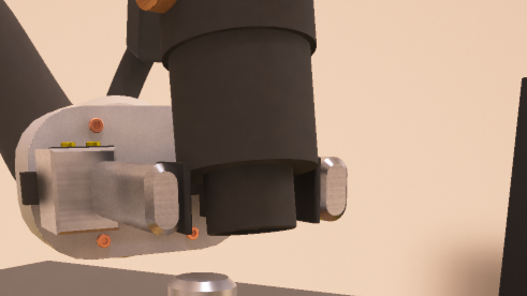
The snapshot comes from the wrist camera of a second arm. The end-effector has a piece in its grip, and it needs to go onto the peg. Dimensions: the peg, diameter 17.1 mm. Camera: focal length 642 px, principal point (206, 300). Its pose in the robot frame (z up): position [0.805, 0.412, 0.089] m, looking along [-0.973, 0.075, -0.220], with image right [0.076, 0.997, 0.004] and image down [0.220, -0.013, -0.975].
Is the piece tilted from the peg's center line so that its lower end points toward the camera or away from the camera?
Toward
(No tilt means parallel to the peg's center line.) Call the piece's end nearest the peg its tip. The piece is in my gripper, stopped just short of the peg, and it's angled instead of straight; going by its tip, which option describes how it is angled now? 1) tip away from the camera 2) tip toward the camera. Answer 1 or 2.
2
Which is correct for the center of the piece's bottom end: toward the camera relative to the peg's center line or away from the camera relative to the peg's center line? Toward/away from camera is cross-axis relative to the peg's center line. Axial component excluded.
Away
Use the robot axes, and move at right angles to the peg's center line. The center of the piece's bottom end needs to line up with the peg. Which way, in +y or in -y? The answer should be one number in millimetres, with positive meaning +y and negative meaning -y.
-12
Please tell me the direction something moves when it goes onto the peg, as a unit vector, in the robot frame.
[0.00, 0.00, -1.00]
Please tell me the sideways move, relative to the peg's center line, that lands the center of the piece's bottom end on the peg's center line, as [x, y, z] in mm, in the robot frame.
[1.3, -12.4, 0.0]
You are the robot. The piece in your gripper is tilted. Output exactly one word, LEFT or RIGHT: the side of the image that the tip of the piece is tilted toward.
RIGHT
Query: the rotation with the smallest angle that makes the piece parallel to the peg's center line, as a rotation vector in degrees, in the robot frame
[-4, 11, 0]
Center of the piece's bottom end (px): (251, 231)
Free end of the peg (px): (202, 276)
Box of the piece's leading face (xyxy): [207, 226, 296, 236]
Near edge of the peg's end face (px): (201, 281)
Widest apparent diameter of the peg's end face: 52 px
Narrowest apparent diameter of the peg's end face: 10 px
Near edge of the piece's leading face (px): (252, 228)
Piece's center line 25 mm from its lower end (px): (244, 130)
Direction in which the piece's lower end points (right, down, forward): [0.08, 1.00, 0.04]
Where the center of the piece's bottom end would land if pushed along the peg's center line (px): (250, 275)
